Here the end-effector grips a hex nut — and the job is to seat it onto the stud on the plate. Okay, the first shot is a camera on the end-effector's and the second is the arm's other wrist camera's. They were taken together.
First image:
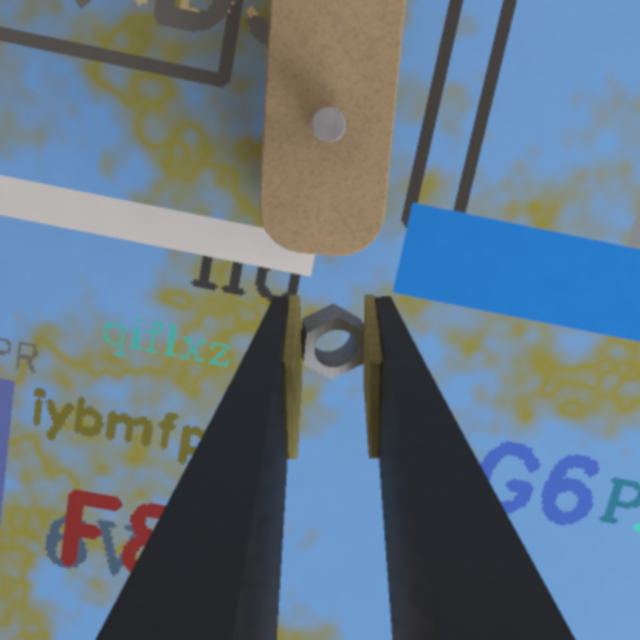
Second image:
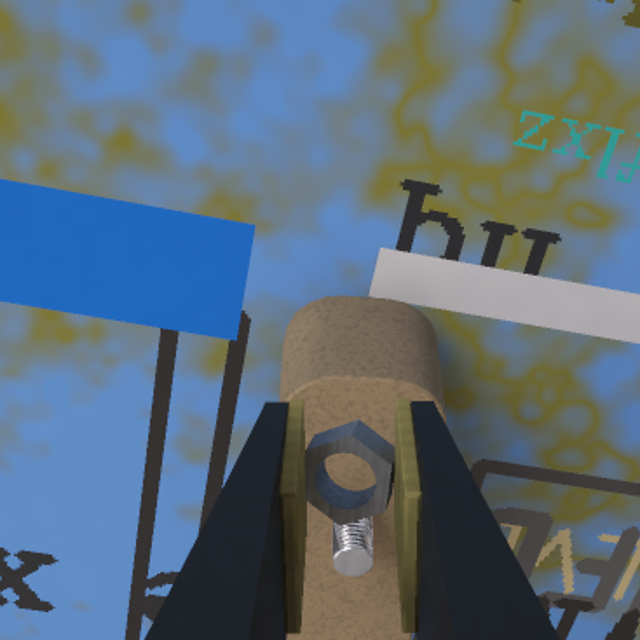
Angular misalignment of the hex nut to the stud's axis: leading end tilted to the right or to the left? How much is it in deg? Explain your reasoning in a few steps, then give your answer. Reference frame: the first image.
Leading end at (329, 333)
10 mm back along its center line: (341, 365)
If it were straight, that would be at (329, 349)
The difference has a component of 12.3 px to the right
At about 6.67 px/mm, that's 12.3 / 6.67 = 1.8 mm
Its tail end leans asin(1.8 / 10) = 10° that way, so its leading end points to the left
=> 10° left
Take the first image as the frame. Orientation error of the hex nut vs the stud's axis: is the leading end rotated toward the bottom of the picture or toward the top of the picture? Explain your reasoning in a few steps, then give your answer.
Leading end at (329, 333)
10 mm back along its center line: (341, 365)
If it were straight, that would be at (329, 349)
The difference has a component of 17.0 px toward the bottom of the picture
At about 6.42 px/mm, that's 17.0 / 6.42 = 2.6 mm
Its tail end leans asin(2.6 / 10) = 15° that way, so its leading end points toward the top of the picture
=> up
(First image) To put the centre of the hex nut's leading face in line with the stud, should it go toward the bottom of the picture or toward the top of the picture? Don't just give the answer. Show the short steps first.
Leading end at (329, 333), stud at (329, 124)
Gap along the axis ≈ 17.8 mm
Pushed straight on, it lands at (329, 309)
Its miss has a component of 184.7 px toward the bottom of the picture
Scale that way ≈ 5.71 px/mm
Offset = 184.7 / 5.71 = 32.3 mm
=> up
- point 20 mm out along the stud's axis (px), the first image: (328, 124)
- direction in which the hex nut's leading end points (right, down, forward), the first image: [-0.19, -0.51, 0.84]
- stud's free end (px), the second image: (352, 562)
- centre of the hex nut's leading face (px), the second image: (353, 463)
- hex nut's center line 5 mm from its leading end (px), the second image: (345, 481)
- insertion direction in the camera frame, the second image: [-0.01, -0.64, 0.77]
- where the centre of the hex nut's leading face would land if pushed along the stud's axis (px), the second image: (352, 374)
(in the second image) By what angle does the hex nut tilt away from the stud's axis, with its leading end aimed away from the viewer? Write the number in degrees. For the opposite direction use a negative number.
+16
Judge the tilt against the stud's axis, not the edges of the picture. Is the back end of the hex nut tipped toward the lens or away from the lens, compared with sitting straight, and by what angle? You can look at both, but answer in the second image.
Toward the lens, 16°
